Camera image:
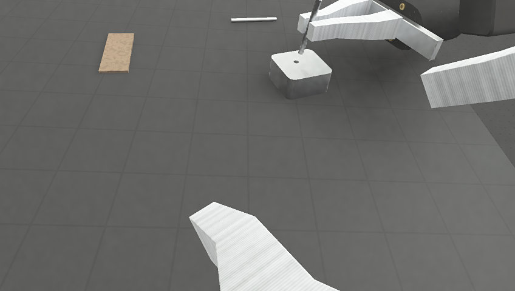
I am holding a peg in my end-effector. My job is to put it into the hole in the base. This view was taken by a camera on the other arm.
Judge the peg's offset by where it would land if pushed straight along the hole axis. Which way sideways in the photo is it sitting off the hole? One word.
right
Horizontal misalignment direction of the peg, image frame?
right
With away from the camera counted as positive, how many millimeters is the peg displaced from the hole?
-2.5 mm
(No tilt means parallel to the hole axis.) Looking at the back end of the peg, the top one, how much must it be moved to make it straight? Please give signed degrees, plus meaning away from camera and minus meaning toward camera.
+9.7°
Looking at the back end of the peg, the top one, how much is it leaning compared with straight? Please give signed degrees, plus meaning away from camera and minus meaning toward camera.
-9.7°
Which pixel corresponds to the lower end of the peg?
[300, 52]
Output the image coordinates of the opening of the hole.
[296, 61]
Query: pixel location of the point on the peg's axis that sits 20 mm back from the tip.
[307, 32]
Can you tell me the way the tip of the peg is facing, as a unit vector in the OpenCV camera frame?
[-0.17, 0.57, 0.81]
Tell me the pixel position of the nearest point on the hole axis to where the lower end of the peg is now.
[298, 50]
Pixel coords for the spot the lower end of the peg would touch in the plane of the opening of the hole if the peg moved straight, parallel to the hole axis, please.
[298, 63]
